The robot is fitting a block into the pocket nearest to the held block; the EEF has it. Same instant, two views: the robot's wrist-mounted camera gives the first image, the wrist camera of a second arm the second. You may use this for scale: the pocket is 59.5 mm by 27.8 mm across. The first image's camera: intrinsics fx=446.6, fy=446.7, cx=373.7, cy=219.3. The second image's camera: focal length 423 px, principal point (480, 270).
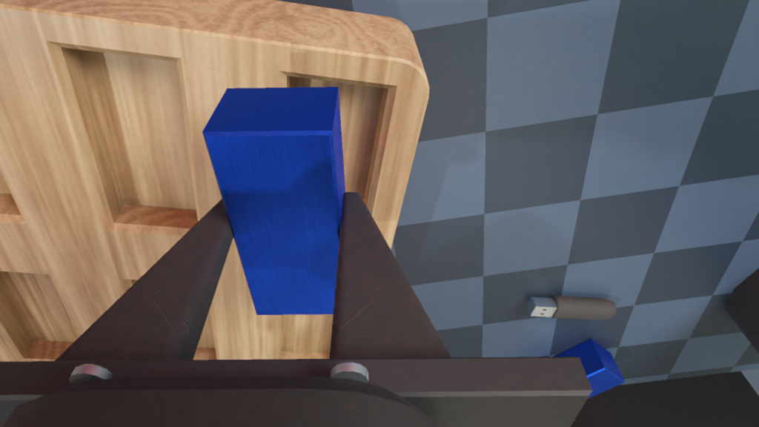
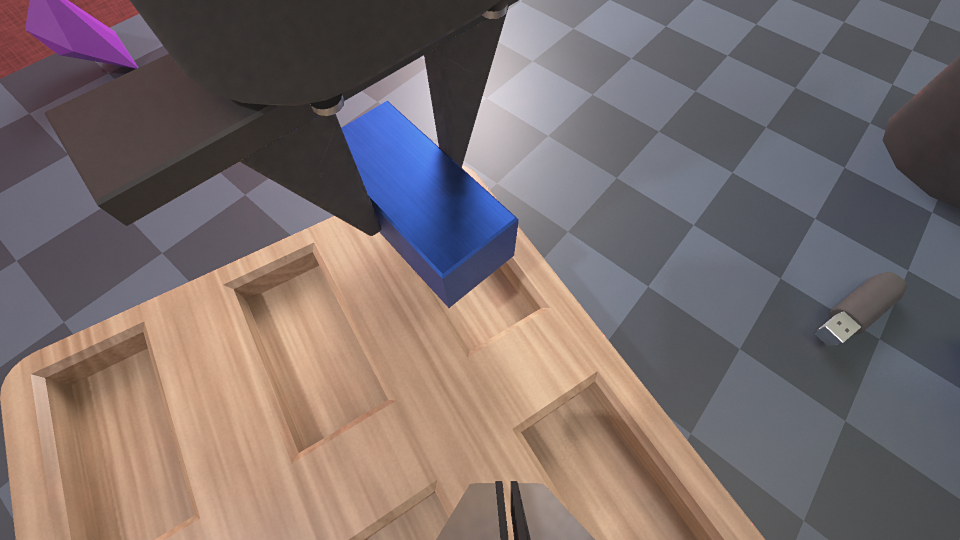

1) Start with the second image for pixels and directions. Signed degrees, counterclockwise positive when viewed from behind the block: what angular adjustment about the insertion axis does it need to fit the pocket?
-9.5
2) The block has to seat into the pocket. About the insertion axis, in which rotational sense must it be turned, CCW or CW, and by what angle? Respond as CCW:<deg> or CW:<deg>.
CW:9.5
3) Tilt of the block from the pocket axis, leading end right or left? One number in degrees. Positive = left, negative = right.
-2.3
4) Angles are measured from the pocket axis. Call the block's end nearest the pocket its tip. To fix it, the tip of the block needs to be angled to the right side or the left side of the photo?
It needs to be angled to the left side.
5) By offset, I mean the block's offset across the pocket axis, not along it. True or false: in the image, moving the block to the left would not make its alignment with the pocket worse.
False
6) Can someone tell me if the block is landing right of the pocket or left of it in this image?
It's landing left of it.
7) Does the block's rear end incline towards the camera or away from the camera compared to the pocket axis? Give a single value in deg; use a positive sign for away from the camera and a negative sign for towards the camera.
-1.1
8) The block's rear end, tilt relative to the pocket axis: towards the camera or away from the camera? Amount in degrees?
towards, 1.1°
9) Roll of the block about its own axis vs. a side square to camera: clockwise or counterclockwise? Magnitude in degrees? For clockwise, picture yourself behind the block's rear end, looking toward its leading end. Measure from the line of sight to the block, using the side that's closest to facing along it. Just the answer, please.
counterclockwise, 26.4°
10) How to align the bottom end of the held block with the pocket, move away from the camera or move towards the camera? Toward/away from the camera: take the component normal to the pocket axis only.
towards
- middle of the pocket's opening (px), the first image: (328, 175)
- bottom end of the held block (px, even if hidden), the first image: (298, 187)
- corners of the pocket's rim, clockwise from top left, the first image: (286, 78), (388, 91), (360, 246), (281, 239)
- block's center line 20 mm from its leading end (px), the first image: (287, 238)
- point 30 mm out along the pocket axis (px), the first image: (325, 241)
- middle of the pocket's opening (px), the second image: (459, 257)
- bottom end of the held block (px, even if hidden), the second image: (421, 220)
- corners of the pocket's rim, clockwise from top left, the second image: (385, 214), (450, 183), (541, 305), (469, 348)
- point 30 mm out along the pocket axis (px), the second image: (457, 206)
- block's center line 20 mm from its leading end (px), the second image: (411, 179)
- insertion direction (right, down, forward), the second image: [-0.03, 0.46, 0.89]
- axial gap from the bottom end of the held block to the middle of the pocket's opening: 18.6 mm
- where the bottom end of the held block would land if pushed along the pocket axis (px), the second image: (427, 250)
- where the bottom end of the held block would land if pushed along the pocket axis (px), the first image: (303, 149)
